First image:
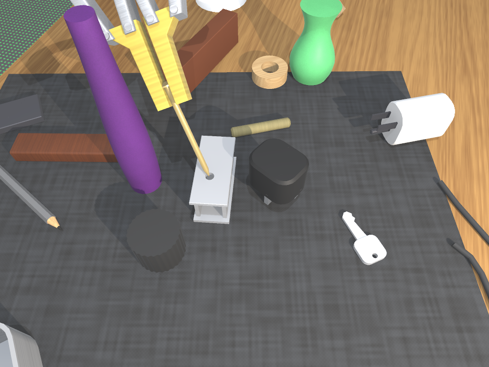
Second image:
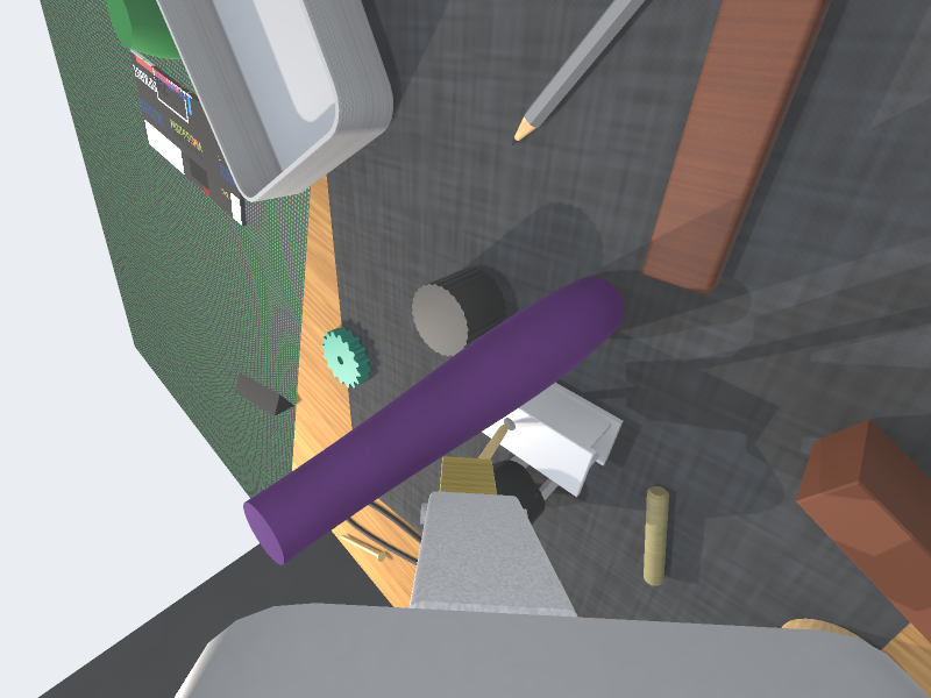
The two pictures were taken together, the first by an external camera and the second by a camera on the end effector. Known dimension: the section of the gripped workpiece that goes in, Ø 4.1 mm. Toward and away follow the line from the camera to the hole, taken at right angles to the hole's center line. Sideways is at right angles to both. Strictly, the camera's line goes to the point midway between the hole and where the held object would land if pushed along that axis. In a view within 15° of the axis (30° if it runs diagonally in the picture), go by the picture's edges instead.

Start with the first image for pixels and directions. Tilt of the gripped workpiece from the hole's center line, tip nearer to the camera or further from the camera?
nearer

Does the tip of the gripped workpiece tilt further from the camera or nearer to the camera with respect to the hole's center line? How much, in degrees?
nearer, 23°

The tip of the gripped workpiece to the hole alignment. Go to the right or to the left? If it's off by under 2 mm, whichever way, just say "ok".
ok

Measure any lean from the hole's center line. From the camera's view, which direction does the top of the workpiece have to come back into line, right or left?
Right

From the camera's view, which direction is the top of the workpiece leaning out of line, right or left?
Left

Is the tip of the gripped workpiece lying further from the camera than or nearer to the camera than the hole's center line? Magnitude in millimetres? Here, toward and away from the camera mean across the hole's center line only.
nearer, 1 mm
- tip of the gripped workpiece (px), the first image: (209,175)
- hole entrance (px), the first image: (209,176)
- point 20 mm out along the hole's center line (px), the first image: (207,159)
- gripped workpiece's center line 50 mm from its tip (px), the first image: (181,117)
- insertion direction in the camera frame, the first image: [0.01, 0.56, 0.83]
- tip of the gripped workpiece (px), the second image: (506,424)
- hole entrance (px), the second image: (509,424)
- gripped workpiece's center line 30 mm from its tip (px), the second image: (489,451)
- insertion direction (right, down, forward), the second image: [0.65, -0.38, 0.66]
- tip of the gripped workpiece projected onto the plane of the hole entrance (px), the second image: (508,423)
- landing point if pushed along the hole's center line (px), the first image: (209,176)
